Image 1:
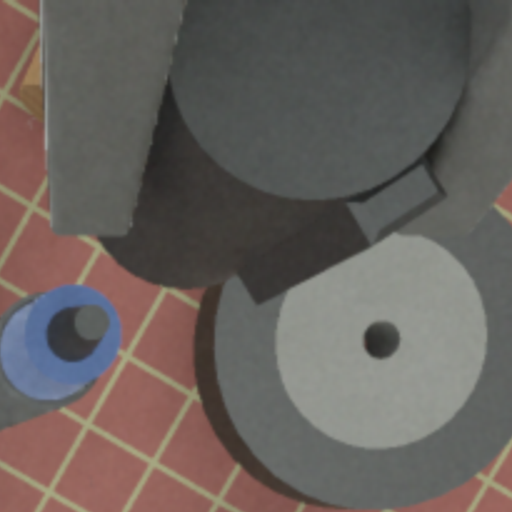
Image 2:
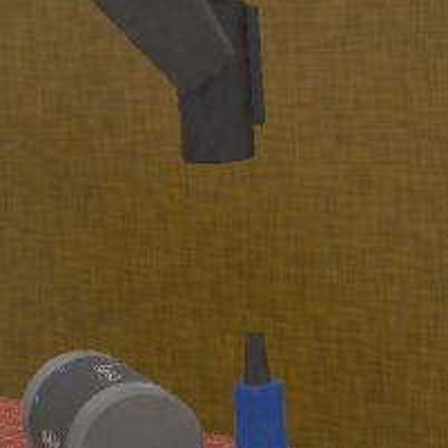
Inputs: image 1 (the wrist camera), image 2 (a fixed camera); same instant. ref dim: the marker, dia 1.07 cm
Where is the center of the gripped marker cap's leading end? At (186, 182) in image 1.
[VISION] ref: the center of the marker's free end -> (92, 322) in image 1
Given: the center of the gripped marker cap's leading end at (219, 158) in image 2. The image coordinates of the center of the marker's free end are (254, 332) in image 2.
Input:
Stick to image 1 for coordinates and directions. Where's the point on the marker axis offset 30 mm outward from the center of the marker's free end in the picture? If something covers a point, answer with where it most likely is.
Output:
(170, 271)

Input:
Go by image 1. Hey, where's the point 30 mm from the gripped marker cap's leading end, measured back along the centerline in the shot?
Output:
(316, 44)

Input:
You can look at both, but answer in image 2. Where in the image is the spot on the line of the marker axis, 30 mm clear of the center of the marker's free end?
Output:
(245, 180)

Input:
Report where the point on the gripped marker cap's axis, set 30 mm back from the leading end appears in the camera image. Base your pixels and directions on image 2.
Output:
(208, 4)

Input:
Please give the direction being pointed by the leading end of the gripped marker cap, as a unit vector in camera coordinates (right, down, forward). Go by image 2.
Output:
[0.05, 0.98, 0.17]

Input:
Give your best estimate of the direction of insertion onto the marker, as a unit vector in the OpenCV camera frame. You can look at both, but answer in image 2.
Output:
[0.04, 0.99, 0.12]

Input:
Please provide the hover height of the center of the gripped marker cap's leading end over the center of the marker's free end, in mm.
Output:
34.6 mm

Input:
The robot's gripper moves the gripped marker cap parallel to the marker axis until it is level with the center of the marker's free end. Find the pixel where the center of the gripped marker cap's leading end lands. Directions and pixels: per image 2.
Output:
(229, 332)

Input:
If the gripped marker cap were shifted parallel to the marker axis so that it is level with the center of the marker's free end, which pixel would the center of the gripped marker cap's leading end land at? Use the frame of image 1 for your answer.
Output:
(92, 264)

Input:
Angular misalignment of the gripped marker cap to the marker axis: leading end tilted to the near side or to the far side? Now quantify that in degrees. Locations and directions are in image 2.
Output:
far side, 3°

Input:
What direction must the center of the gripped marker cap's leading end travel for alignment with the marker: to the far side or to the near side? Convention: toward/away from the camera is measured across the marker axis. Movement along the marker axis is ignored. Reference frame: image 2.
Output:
near side

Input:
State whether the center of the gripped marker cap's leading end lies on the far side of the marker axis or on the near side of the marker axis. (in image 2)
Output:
far side

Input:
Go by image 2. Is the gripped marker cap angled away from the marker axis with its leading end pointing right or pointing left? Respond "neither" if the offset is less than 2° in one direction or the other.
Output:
neither
